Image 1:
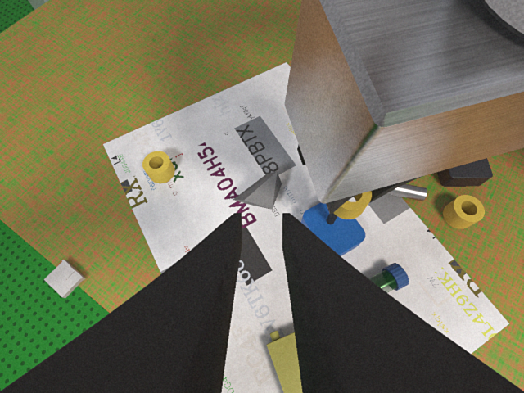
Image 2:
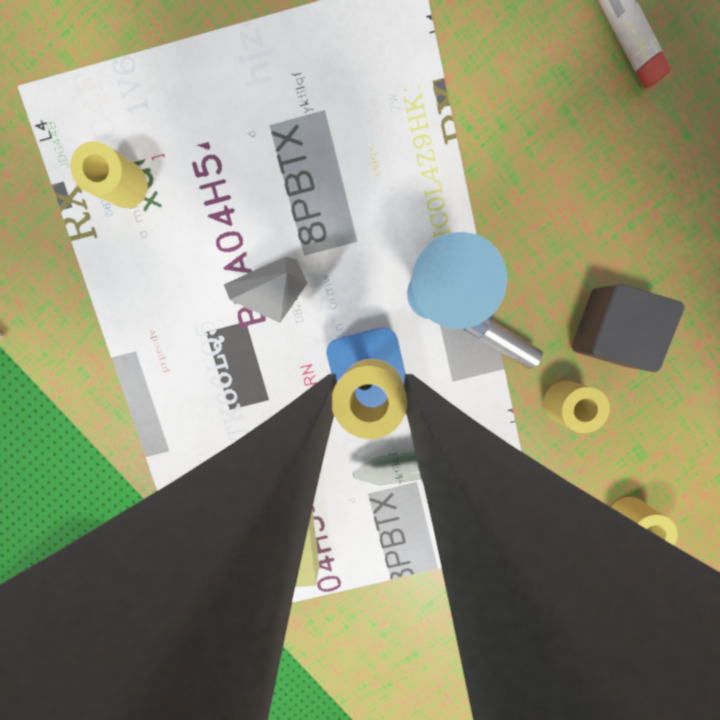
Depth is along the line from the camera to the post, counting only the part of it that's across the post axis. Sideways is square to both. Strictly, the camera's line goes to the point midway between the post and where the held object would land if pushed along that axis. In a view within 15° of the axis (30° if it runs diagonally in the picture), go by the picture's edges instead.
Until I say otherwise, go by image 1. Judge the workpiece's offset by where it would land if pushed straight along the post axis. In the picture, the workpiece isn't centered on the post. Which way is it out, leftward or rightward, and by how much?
Rightward, 5 mm

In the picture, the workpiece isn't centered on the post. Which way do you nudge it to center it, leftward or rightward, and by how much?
Leftward, 5 mm

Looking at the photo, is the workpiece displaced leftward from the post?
No
